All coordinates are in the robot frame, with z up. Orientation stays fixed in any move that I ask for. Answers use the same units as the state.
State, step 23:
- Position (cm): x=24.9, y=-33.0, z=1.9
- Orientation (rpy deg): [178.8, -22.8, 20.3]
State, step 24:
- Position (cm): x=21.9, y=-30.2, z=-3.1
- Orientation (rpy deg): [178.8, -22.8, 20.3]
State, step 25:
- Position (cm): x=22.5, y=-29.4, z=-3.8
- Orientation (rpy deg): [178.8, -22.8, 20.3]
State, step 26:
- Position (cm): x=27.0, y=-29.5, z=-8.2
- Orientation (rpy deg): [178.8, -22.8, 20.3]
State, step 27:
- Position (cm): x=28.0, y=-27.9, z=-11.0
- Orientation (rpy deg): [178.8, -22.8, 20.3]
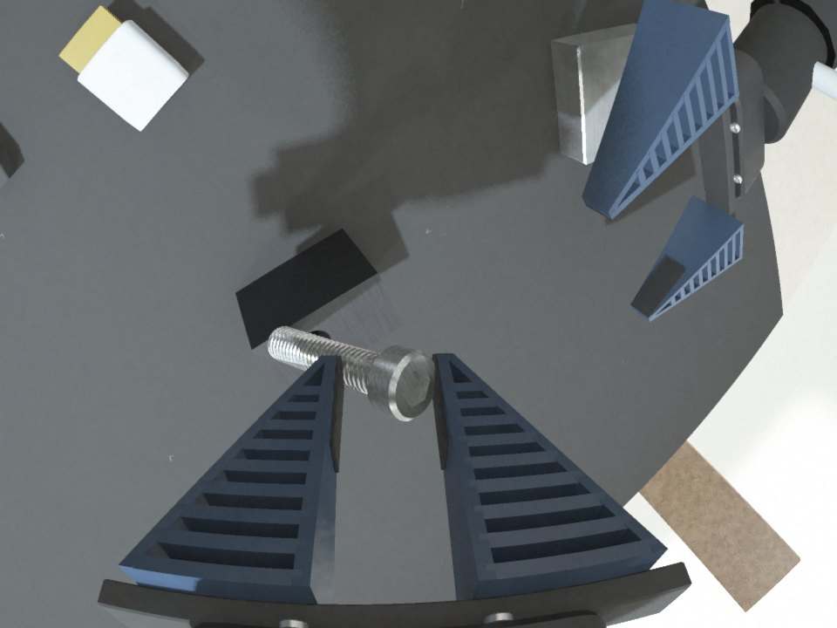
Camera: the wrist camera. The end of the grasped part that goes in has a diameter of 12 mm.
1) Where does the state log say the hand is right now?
x=28.0, y=-27.9, z=-11.0
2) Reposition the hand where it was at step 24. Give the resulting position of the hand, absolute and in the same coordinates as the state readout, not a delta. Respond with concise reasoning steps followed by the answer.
Now at x=28.0, y=-27.9, z=-11.0
Move by x=-6.1, y=-2.3, z=7.9
x: 28.0 - 6.1 = 21.9
y: -27.9 - 2.3 = -30.2
z: -11.0 + 7.9 = -3.1
=> x=21.9, y=-30.2, z=-3.1
